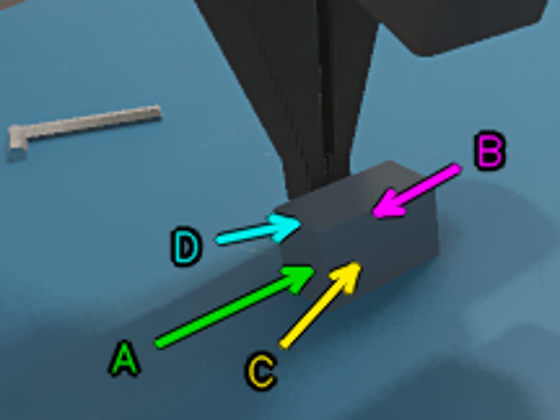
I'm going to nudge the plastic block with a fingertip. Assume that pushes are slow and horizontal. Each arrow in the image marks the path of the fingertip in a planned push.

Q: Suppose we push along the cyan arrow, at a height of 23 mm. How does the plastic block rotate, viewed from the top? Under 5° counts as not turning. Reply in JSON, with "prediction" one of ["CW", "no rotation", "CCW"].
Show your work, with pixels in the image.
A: The push goes from (219, 239) to (294, 223).
In the image, it goes mostly right.
The center of mass is at (361, 232). Projected to the push's height, it's at (358, 209).
The push's line passes through the center of mass.
Pushing right, through the center of mass, slides it with almost no turn.
Answer: {"prediction": "no rotation"}
